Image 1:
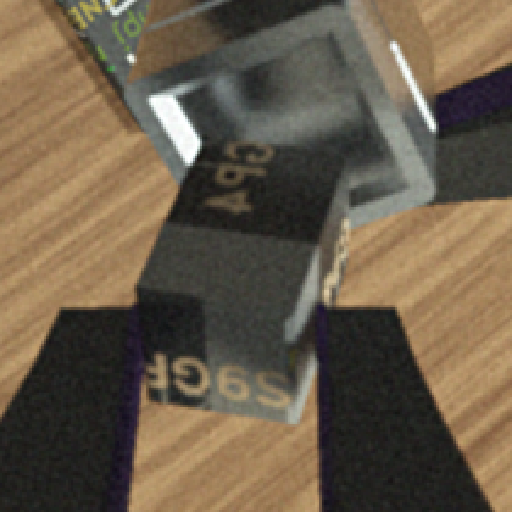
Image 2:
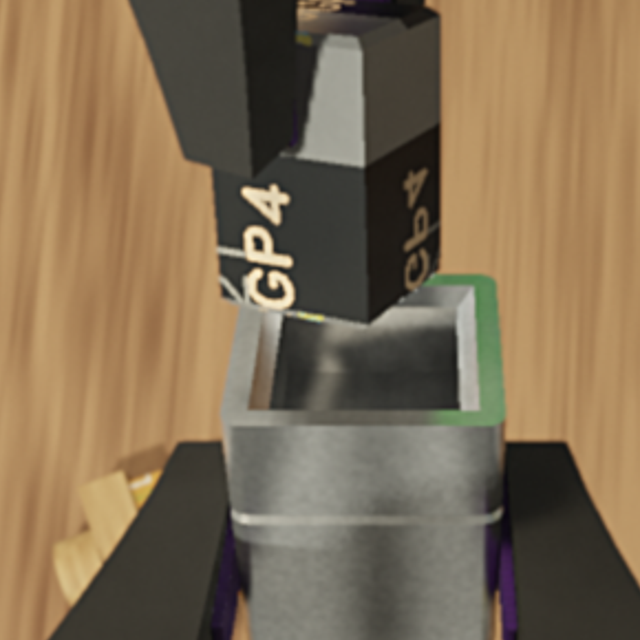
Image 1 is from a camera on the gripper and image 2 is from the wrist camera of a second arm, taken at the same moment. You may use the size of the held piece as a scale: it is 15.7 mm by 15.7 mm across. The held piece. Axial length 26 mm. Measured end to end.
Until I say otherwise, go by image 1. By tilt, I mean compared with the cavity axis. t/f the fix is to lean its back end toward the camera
true
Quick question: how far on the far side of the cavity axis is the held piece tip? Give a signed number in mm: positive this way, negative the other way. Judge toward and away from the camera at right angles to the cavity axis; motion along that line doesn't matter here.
3.5
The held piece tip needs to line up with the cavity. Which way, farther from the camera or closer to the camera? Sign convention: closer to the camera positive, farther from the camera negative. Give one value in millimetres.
3.5
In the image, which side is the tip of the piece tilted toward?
Right
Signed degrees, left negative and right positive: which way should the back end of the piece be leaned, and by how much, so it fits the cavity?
+9°
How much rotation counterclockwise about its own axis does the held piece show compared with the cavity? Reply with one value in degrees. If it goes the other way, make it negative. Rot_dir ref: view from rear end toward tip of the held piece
-25
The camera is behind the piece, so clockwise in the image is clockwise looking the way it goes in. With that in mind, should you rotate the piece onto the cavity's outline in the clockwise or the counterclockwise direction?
Rotate it in the counterclockwise direction.
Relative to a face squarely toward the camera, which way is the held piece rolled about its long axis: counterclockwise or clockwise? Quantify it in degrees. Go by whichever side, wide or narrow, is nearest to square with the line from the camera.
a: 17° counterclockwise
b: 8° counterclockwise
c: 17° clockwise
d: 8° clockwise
a
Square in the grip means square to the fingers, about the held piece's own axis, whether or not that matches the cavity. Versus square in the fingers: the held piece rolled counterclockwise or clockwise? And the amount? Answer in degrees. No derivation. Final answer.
Counterclockwise, 1°
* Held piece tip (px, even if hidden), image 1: (278, 197)
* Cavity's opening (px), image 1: (282, 144)
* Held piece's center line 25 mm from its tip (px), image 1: (218, 356)
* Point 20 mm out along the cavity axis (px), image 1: (267, 253)
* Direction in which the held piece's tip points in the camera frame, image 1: [0.20, -0.69, 0.69]
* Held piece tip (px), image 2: (333, 291)
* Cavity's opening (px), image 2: (367, 344)
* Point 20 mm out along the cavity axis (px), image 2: (361, 158)
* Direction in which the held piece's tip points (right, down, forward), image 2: [0.00, 0.86, 0.50]
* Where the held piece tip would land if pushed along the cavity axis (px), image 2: (335, 335)
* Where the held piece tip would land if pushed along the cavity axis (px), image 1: (282, 170)
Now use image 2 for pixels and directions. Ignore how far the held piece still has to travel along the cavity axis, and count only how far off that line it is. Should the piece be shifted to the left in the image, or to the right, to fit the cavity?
It should be shifted to the right.
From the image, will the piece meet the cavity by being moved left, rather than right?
No
